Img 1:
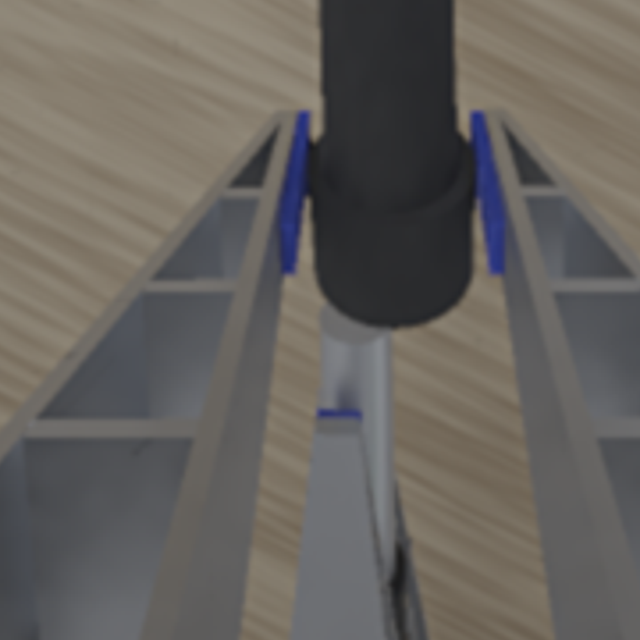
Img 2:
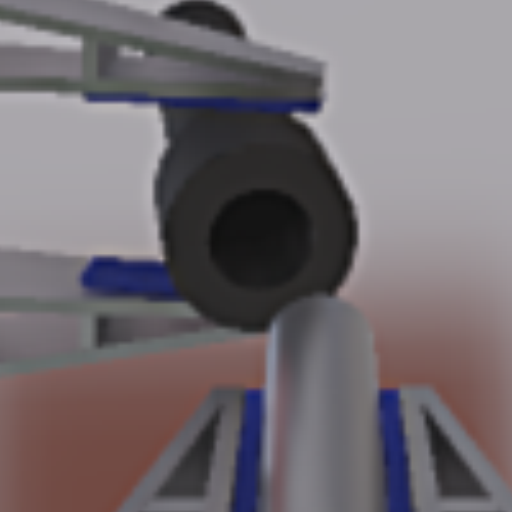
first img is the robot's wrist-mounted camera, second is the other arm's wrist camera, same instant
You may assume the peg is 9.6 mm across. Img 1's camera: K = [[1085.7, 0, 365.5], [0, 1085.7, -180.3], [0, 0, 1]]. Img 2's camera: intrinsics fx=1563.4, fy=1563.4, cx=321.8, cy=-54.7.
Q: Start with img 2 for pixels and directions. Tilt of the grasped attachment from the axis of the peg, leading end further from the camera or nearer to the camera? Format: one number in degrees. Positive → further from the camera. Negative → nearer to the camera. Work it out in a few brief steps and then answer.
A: Leading end at (261, 239)
30 mm back along its center line: (230, 150)
If it were straight, that would be at (270, 146)
The difference has a component of 4.4 px further from the camera
At about 8.29 px/mm, that's 4.4 / 8.29 = 0.5 mm
Its back end leans asin(0.5 / 30) = 1° that way, so its leading end points nearer to the camera
=> -1
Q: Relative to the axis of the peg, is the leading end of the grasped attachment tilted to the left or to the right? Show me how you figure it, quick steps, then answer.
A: Leading end at (261, 239)
30 mm back along its center line: (230, 150)
If it were straight, that would be at (270, 146)
The difference has a component of 39.0 px to the left
At about 8.63 px/mm, that's 39.0 / 8.63 = 4.5 mm
Its back end leans asin(4.5 / 30) = 9° that way, so its leading end points to the right
=> right
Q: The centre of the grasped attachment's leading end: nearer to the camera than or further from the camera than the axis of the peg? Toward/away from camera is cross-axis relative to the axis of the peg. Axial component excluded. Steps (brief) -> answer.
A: Img 2: leading end at (261, 239), peg at (320, 345)
Img 1: leading end at (394, 263), peg at (356, 317)
Let g be the gap along the axis, d the offset away from img 2's camera, and s the offset to the right in img 2
s ≈ -5.9 mm
In img 2 it looks 10.0 mm out along the axis: 0.41 g - 0.91 d - 0.04 s = 10.0
In img 1 it looks 5.7 mm out along the axis: 0.76 g + 0.02 d + 0.65 s = 5.7
Solving: g = 12.7 mm, d = -5.0 mm
=> nearer
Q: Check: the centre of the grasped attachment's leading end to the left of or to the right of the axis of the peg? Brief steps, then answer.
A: Leading end at (261, 239), peg at (320, 345)
Gap along the axis ≈ 12.8 mm
Pushed straight on, it lands at (256, 291)
Its miss has a component of 66.0 px to the left
Scale that way ≈ 11.18 px/mm
Offset = 66.0 / 11.18 = 5.9 mm
=> left
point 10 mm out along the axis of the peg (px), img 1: (354, 250)
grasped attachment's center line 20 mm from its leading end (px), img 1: (390, 132)
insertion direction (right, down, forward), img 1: [0.01, 0.96, 0.28]
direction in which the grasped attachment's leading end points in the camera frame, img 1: [0.03, 0.91, 0.42]
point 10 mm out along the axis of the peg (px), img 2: (320, 301)
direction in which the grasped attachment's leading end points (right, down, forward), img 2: [0.16, 0.16, -0.97]
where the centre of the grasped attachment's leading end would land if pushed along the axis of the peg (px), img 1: (394, 351)
